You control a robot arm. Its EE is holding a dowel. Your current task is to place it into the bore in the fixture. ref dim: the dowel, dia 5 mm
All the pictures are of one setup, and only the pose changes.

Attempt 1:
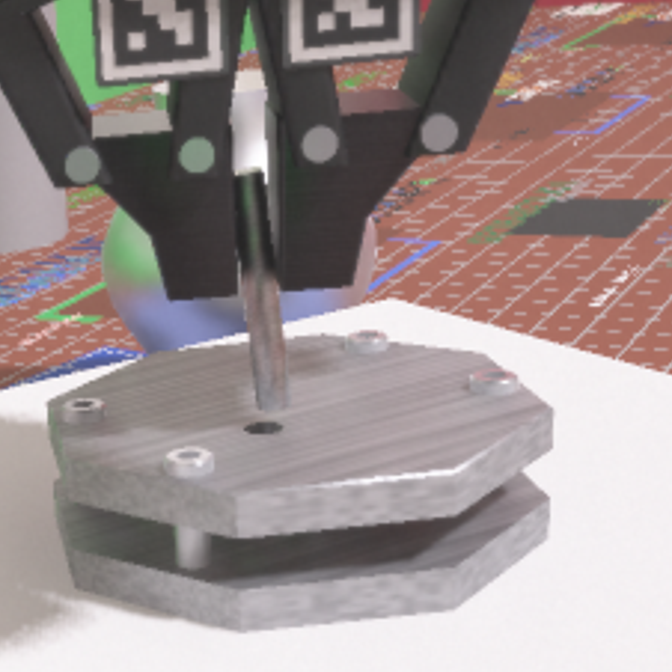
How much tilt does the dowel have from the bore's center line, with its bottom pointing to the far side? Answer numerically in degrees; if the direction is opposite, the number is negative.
-2
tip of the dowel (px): (274, 405)
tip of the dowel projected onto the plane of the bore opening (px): (275, 425)

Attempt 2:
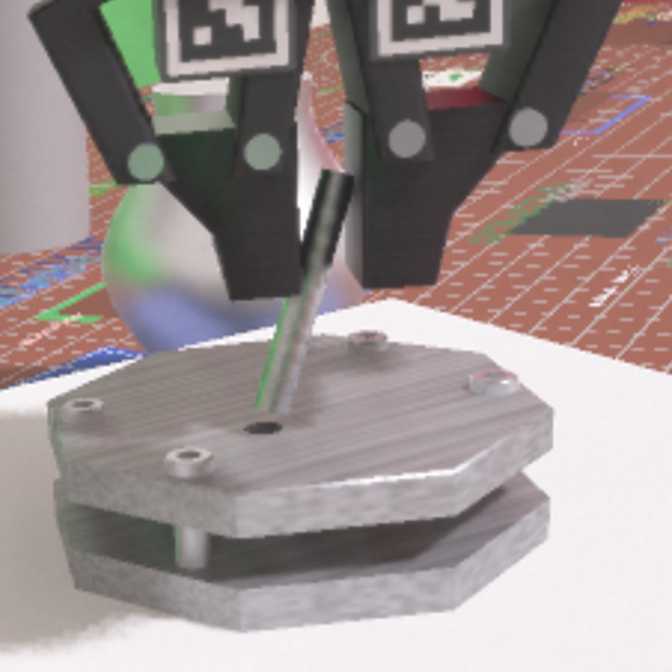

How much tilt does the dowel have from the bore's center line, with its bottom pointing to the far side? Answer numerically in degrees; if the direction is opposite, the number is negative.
-8
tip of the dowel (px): (270, 409)
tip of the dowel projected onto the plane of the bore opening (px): (271, 432)

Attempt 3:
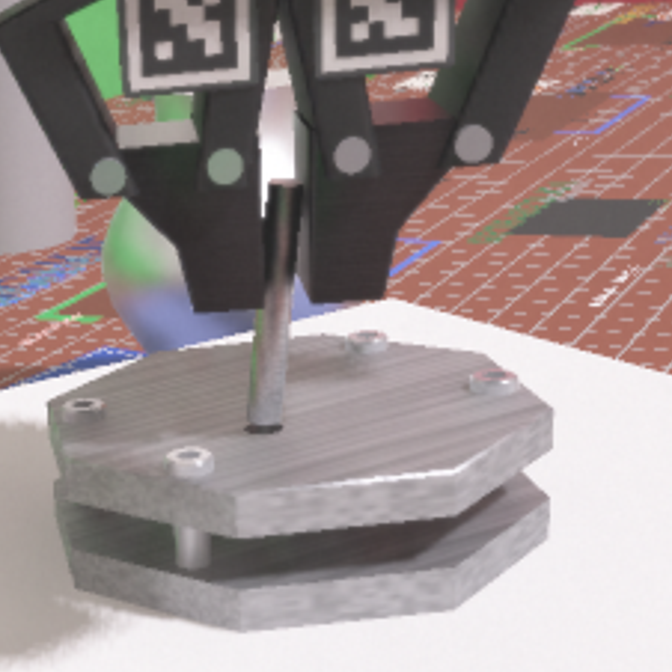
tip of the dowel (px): (263, 419)
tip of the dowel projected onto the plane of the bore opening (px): (264, 431)

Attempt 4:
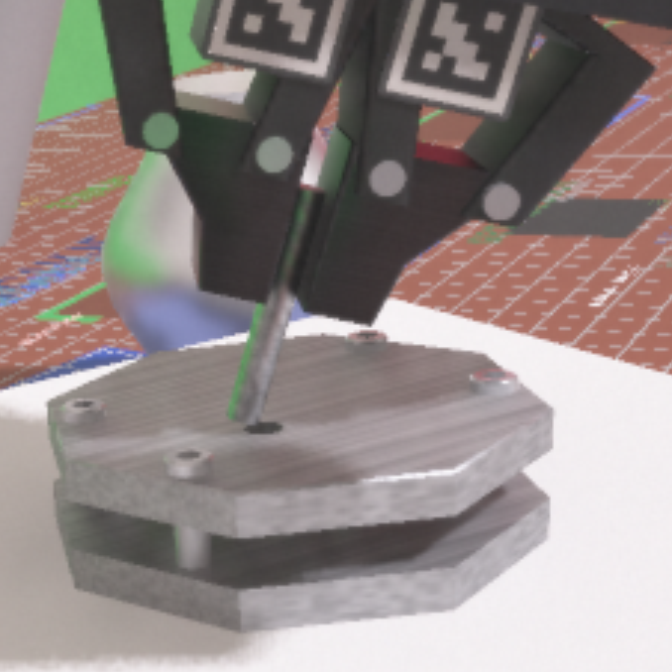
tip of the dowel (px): (243, 418)
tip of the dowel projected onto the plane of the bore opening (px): (243, 429)

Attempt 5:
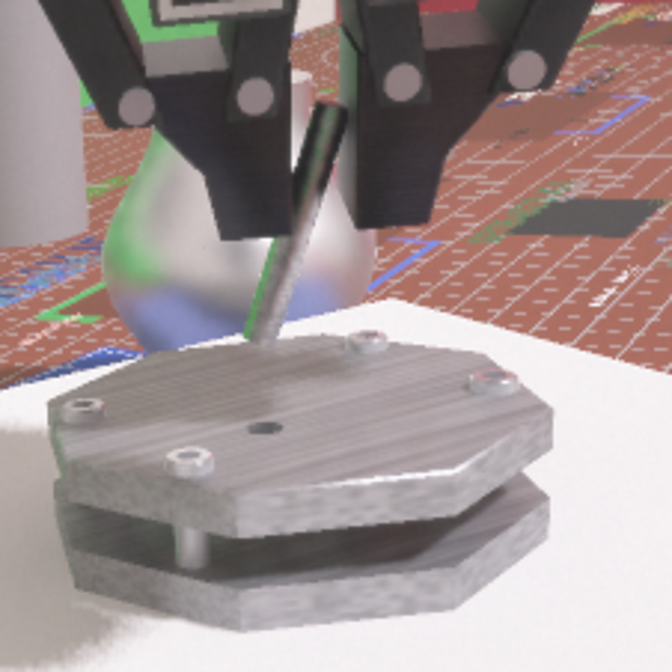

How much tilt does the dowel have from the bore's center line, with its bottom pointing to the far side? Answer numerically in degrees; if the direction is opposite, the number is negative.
0
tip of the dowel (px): (258, 340)
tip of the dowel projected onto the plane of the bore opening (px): (261, 423)

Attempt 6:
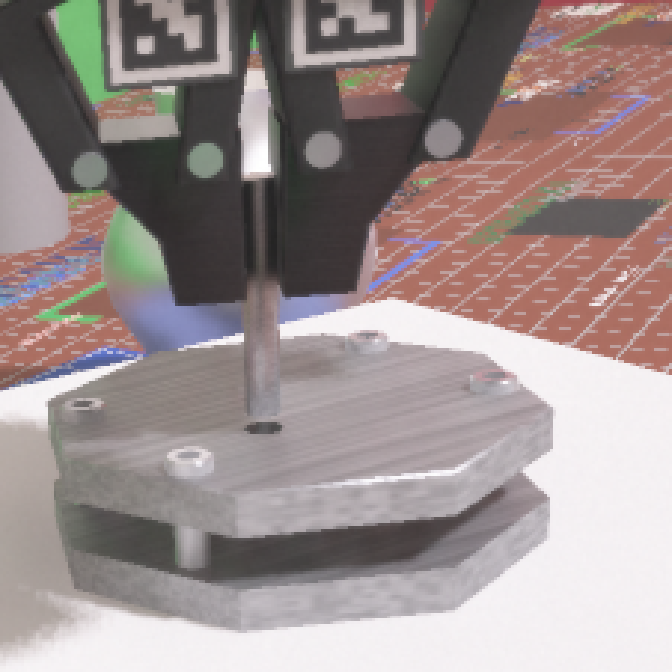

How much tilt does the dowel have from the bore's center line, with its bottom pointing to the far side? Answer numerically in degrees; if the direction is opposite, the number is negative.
0
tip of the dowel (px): (263, 412)
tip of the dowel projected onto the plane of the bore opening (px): (263, 428)

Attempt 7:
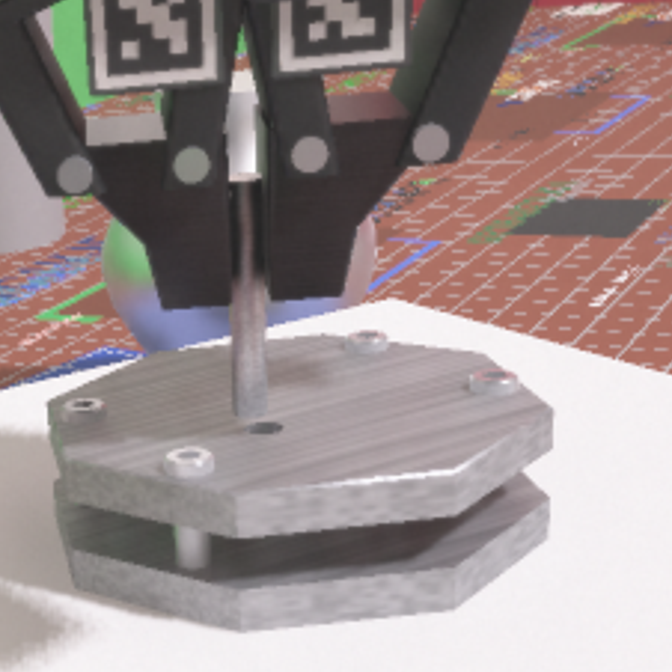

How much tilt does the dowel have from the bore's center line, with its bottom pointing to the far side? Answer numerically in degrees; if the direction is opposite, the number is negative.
+2
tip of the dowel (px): (250, 412)
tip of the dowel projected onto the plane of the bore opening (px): (250, 431)

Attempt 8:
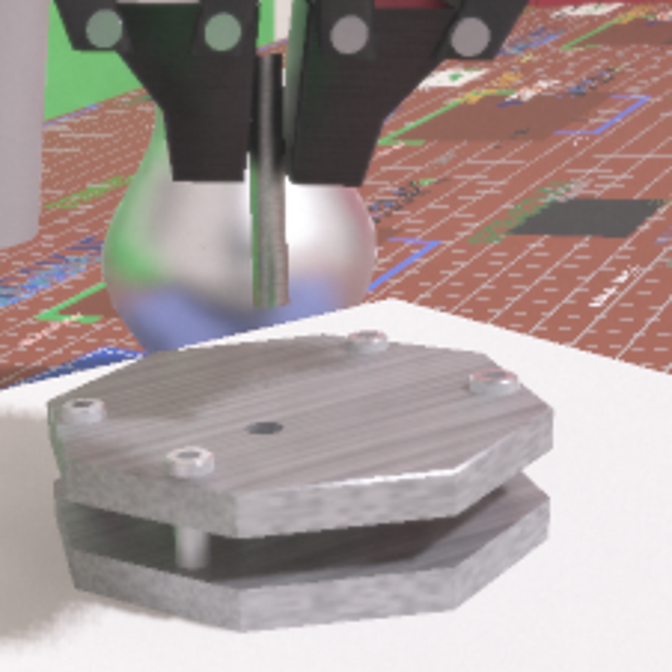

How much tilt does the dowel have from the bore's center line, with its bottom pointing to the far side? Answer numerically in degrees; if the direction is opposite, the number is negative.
-8
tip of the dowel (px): (271, 305)
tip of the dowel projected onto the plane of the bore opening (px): (274, 425)
